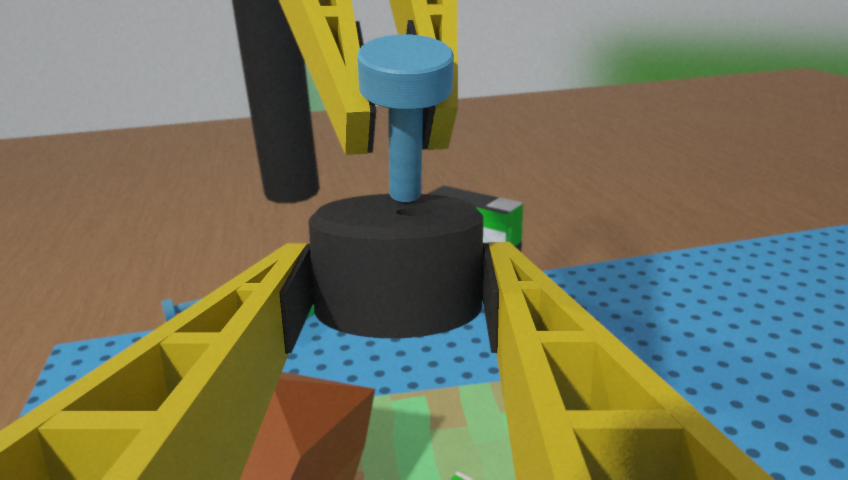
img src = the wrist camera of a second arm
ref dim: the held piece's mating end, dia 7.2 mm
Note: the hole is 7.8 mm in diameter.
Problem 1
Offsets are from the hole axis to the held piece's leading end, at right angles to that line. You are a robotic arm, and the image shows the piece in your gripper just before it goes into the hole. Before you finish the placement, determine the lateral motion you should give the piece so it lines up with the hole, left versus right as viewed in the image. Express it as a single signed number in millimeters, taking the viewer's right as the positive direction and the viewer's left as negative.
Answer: +2 mm

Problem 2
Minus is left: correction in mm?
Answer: 2 mm

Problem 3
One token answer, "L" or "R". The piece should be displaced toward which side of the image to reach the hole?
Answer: R

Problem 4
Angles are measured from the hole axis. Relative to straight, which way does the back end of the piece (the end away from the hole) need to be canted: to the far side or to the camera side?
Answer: Far side

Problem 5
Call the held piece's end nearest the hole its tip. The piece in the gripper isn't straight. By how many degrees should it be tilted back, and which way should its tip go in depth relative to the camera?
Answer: 24°, tip toward the camera

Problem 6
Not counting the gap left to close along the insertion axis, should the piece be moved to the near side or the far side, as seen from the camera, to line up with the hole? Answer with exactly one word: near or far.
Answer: near
